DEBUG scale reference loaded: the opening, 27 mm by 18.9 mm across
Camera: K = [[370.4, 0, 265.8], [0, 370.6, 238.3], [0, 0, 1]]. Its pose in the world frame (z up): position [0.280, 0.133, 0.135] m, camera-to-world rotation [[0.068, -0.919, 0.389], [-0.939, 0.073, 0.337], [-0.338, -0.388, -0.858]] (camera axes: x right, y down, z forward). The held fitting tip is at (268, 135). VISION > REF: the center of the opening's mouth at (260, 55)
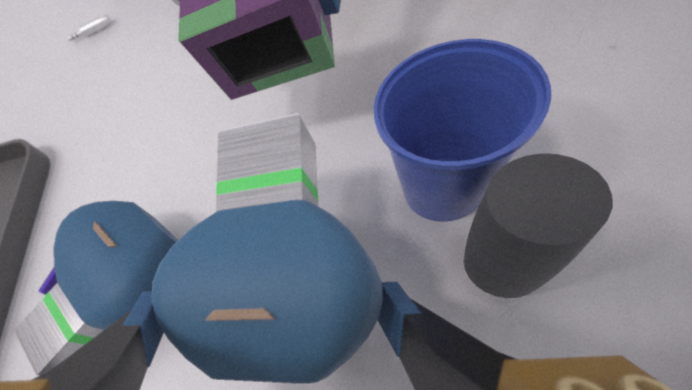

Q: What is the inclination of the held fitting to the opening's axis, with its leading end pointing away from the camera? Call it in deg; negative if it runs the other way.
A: -1
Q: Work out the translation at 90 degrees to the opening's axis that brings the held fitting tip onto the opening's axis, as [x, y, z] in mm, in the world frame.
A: [-0.1, 1.5, 0.4]
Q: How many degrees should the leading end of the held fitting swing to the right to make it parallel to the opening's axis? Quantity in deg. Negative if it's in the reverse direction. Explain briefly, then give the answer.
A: Leading end at (268, 135)
50 mm back along its center line: (269, 300)
If it were straight, that would be at (273, 300)
The difference has a component of 3.9 px to the left
At about 3.69 px/mm, that's 3.9 / 3.69 = 1.1 mm
Its rear end leans asin(1.1 / 50) = 1° that way, so its leading end points to the right
=> -1
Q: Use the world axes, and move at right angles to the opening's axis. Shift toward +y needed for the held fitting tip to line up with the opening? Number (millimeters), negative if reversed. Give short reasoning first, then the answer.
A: Move to the right ≈ -1.6 mm, along [0.09, -0.94, -0.32]
Move further from the camera ≈ 0.1 mm, along [0.13, 0.33, -0.93]
y: -1.6 × -0.94 + 0.1 × 0.33 = 1.5 mm
=> 1.5
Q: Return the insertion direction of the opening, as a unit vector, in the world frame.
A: [0.99, 0.04, 0.16]
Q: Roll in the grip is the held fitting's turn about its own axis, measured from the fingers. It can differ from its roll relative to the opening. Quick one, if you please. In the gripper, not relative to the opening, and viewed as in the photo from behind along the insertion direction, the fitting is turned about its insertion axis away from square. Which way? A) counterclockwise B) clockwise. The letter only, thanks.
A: A
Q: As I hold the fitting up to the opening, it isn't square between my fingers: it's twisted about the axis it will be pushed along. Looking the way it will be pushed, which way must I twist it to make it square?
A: Clockwise
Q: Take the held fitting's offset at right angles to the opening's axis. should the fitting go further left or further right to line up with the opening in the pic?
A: further left
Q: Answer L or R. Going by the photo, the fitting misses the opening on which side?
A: R
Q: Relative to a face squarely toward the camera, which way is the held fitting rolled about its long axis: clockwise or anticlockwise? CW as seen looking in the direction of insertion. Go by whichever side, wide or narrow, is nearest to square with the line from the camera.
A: Anticlockwise
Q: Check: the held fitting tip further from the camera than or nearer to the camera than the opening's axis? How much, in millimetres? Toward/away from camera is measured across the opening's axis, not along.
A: 0.1 mm nearer
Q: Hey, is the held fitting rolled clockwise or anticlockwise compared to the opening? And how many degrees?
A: 2 degrees clockwise
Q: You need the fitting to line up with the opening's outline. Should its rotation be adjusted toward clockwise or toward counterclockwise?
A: It should be adjusted toward counterclockwise.
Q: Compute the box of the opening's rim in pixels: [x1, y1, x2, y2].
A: [209, 18, 309, 84]
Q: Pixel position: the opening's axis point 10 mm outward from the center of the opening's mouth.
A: (261, 81)
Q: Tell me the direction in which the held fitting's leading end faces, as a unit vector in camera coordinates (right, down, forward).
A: [-0.01, -0.97, 0.24]
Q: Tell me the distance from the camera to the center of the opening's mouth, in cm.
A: 13.5 cm
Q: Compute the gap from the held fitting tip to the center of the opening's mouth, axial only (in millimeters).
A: 29.5
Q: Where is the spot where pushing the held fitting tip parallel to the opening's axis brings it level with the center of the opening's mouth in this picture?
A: (265, 55)
